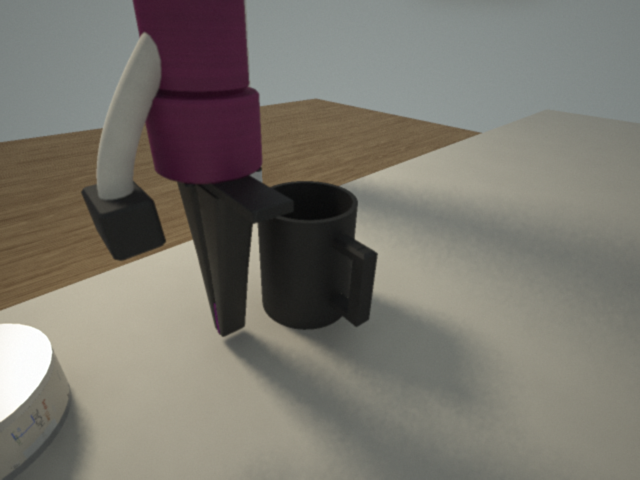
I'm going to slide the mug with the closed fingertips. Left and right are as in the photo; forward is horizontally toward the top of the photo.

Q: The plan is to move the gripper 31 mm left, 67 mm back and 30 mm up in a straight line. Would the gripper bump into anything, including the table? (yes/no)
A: no
